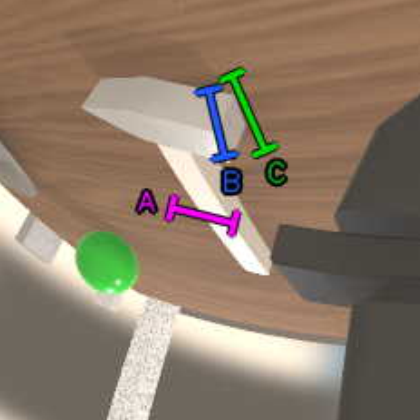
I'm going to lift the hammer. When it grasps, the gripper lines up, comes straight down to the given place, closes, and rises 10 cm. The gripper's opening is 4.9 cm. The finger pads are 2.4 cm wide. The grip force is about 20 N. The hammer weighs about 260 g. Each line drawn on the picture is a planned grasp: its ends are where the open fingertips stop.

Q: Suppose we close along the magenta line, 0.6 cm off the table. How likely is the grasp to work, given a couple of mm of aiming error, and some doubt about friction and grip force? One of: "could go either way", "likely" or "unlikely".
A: unlikely
